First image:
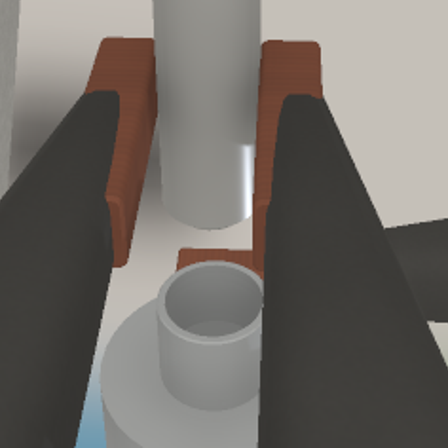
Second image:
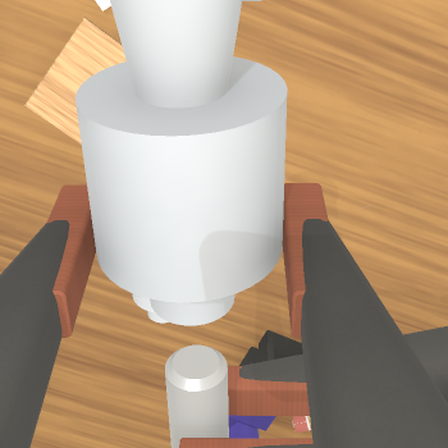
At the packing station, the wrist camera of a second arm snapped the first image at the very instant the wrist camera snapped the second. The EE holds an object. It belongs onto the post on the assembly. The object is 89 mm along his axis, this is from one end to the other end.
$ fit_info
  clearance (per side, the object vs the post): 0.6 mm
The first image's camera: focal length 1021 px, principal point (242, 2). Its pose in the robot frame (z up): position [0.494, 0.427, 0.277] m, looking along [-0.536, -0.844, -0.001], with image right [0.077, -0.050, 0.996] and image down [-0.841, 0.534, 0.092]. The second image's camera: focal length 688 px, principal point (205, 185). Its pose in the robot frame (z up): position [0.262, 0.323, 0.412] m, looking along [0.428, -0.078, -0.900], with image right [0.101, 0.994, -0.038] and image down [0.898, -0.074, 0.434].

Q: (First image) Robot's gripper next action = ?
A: It's lined up and straight, so push it straight on.
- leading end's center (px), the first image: (213, 299)
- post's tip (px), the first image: (211, 206)
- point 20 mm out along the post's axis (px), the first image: (213, 296)
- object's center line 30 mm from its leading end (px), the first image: (216, 418)
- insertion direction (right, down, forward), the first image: [0.00, -0.88, -0.47]
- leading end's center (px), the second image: (192, 297)
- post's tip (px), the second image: (195, 361)
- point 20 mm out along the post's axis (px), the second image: (192, 299)
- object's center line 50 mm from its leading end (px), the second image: (182, 102)
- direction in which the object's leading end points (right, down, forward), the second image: [0.03, 0.86, 0.51]
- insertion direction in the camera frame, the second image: [0.03, 0.86, 0.51]
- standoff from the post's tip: 20.6 mm
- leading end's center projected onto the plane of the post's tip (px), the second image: (195, 361)
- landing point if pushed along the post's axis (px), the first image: (211, 206)
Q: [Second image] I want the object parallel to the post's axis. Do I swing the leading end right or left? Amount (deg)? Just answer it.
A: 0°
